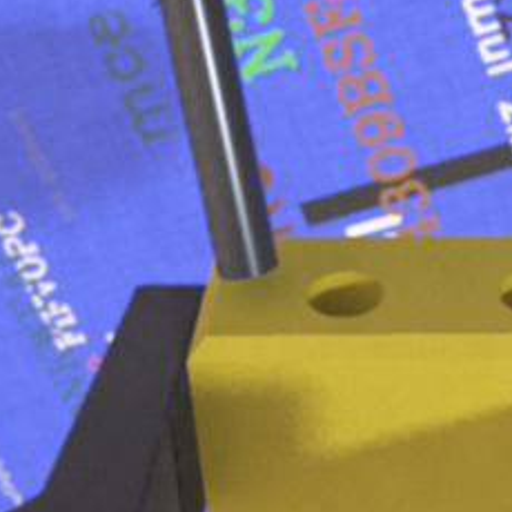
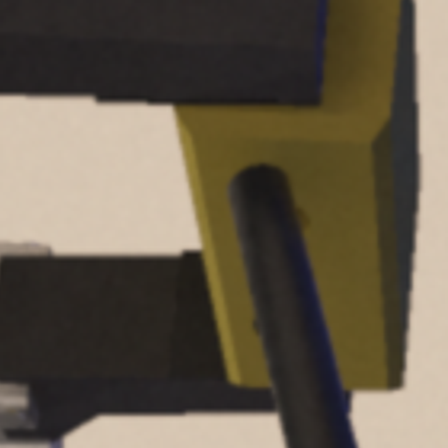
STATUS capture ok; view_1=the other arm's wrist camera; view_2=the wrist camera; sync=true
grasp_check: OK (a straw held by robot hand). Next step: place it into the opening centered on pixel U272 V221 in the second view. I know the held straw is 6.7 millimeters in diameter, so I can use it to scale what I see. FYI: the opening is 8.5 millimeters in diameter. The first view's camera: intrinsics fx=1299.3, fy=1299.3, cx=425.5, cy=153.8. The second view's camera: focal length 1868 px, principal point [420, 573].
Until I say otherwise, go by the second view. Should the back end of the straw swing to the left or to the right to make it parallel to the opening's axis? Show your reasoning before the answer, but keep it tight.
Tip at [259, 188]
30 mm back along its center line: [310, 399]
If it were straight, that would be at [227, 434]
The difference has a component of 76.8 px to the right
At about 10.36 px/mm, that's 76.8 / 10.36 = 7.4 mm
Its back end leans asin(7.4 / 30) = 14° that way, so its tip points to the left
Answer: Left
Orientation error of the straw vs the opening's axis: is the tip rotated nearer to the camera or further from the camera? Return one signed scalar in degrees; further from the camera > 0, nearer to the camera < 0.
12
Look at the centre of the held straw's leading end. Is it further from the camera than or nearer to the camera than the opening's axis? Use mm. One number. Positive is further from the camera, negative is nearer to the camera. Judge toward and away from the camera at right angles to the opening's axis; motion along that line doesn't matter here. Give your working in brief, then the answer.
The second view: tip at [259, 188], opening at [272, 221]
The first view: tip at [248, 269], opening at [345, 294]
Let g be the gap along the axis, d the offset away from the second view's camera, and s the offset to the right in the second view
s ≈ -1.8 mm
In the second view it looks -3.2 mm out along the axis: 0.81 g + 0.59 d = -3.2
In the first view it looks -10.3 mm across the axis (right is positive): 0.97 d + 0.26 s = -10.3
Solving: g = 3.4 mm, d = -10.1 mm
Answer: -10.1
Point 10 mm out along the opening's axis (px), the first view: [341, 216]
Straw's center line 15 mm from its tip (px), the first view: [220, 135]
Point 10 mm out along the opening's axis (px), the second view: [263, 296]
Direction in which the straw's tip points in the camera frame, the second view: [-0.21, -0.79, 0.57]
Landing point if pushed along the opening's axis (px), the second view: [262, 161]
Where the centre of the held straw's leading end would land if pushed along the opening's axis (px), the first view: [251, 295]
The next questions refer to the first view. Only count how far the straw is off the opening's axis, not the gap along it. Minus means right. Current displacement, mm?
10.2 mm
